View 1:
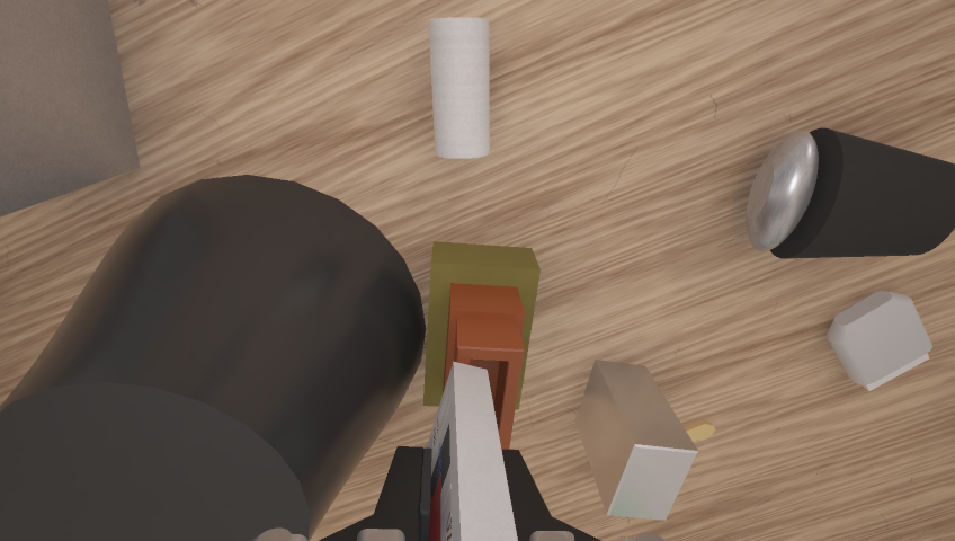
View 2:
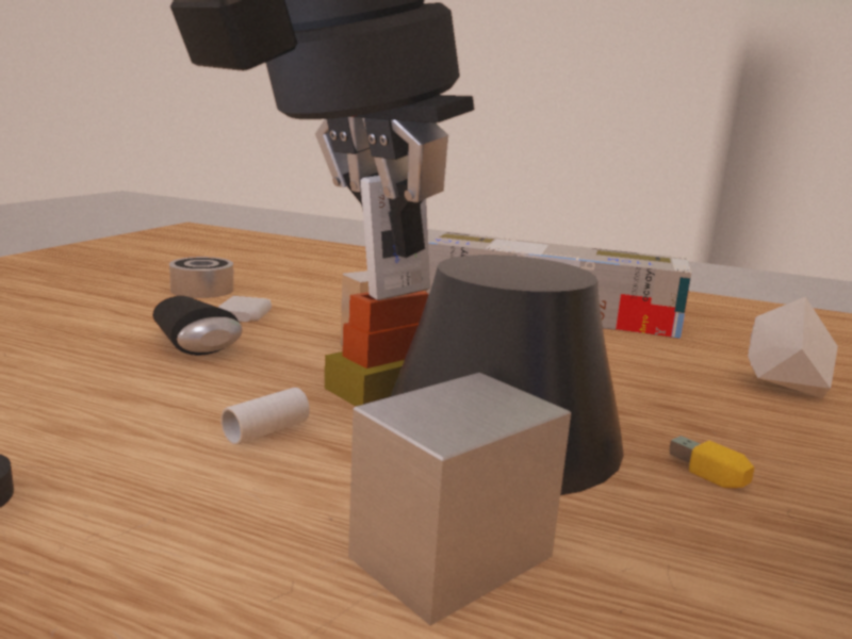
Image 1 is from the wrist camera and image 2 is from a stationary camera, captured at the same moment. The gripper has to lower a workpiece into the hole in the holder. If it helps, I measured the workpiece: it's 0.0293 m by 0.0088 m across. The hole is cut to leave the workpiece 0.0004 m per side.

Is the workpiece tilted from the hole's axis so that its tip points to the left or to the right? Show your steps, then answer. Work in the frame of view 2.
Tip at (400, 293)
10 mm back along its center line: (399, 274)
If it were straight, that would be at (401, 273)
The difference has a component of 2.1 px to the left
At about 2.05 px/mm, that's 2.1 / 2.05 = 1.0 mm
Its tail end leans asin(1.0 / 10) = 6° that way, so its tip points to the right
Final answer: Right
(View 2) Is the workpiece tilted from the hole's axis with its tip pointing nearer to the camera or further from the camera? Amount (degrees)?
Further, 4°
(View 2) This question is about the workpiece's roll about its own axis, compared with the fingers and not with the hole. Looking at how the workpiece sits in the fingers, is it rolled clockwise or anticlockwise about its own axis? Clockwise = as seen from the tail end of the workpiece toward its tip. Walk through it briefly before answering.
Across its tip, its midline runs from (375, 298) to (424, 288)
Square in the fingers, that would run from (378, 300) to (420, 286)
So it's rolled about 12° clockwise
Final answer: Clockwise
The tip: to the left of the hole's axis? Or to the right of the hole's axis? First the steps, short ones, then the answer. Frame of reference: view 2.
Tip at (400, 293), hole at (390, 293)
Gap along the axis ≈ 2.1 mm
Pushed straight in, it lands at (400, 297)
Its miss has a component of 10.2 px to the right
Scale that way ≈ 2.01 px/mm
Offset = 10.2 / 2.01 = 5.1 mm
Final answer: Right
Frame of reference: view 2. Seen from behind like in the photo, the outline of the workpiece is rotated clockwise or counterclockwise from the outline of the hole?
clockwise
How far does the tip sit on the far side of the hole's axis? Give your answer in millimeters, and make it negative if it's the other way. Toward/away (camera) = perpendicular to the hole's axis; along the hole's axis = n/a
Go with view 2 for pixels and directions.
-6.2
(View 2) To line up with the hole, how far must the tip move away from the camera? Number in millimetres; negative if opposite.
6.2
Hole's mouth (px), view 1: (484, 408)
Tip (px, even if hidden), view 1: (453, 412)
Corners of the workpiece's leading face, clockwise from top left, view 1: (456, 364), (481, 370), (451, 457), (428, 452)
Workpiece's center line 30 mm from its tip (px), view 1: (457, 497)
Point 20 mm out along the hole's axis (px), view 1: (489, 467)
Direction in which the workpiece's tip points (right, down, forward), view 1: [-0.07, -0.29, 0.96]
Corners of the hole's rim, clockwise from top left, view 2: (360, 295), (406, 288), (418, 292), (371, 299)
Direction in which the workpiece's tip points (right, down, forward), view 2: [0.04, 0.93, 0.36]
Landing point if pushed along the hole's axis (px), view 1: (453, 407)
